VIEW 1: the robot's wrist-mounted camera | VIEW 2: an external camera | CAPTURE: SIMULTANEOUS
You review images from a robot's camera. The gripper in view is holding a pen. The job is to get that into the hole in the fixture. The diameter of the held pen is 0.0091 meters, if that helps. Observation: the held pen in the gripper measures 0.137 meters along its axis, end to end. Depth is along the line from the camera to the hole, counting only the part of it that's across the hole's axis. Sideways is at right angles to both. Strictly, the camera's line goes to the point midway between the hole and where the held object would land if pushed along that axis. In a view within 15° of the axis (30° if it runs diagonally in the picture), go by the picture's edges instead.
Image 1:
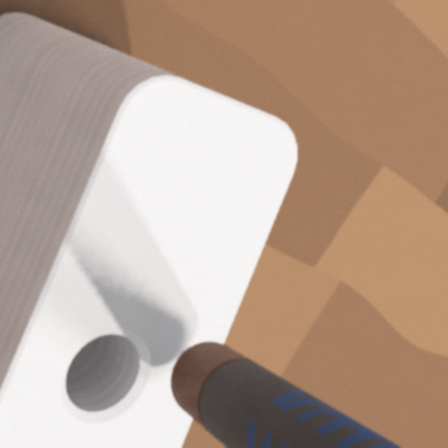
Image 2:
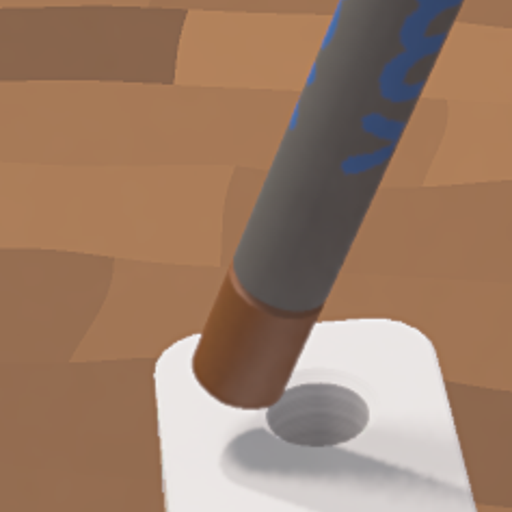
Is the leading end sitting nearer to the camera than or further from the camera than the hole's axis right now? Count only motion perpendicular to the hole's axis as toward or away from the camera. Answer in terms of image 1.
further

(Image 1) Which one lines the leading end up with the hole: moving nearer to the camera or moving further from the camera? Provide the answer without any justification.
nearer

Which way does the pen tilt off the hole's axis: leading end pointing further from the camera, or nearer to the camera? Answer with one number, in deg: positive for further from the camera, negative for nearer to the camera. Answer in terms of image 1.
+21

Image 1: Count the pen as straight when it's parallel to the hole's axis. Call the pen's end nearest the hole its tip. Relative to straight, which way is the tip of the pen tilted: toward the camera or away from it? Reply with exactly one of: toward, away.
away
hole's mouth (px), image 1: x=106, y=376
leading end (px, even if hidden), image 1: x=204, y=377
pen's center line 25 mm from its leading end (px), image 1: x=273, y=426
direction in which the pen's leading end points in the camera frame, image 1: [-0.37, 0.06, 0.93]
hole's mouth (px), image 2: x=317, y=406
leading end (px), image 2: x=235, y=381
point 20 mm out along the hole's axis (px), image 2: x=314, y=233
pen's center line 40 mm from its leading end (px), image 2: x=383, y=41
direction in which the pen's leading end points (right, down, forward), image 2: [-0.32, 0.66, 0.67]
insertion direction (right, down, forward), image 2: [0.01, 0.77, 0.64]
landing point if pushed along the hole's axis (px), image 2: x=238, y=443
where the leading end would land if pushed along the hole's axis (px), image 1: x=174, y=353

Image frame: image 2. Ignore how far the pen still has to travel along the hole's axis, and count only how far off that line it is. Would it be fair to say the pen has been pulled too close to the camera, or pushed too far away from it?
pulled

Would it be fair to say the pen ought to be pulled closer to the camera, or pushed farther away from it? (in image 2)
pushed
